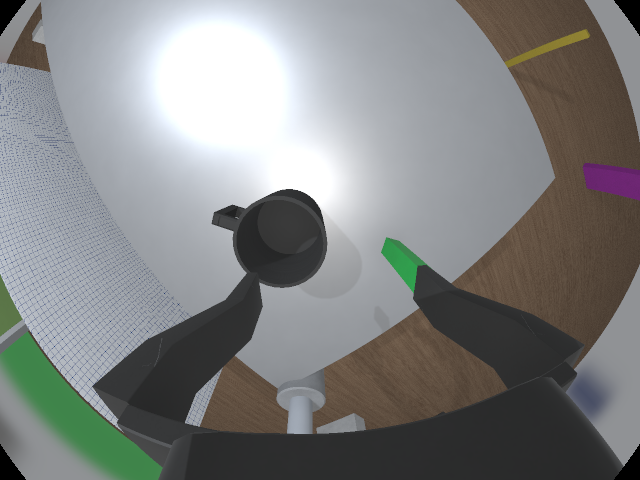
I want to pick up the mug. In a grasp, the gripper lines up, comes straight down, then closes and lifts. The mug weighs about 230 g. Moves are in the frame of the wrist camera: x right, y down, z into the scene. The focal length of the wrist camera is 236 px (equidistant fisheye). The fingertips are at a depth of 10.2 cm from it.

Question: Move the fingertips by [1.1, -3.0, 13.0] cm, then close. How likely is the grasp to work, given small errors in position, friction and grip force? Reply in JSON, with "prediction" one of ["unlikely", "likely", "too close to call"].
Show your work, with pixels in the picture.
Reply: Open fingertips: [303, 232] and [374, 230]
Their height above the table: 5.9 cm
Way in: clear.
The fingers overlap it by 3.0 cm from their tips.
Width at the pads: 0.4 cm
Once gripped, the pads press on it head-on.
Weight: about 230 g
Center of mass: [280, 228], 4.6 cm horizontally from the middle of where it's gripped
The pads can hold that.
Answer: {"prediction": "likely"}
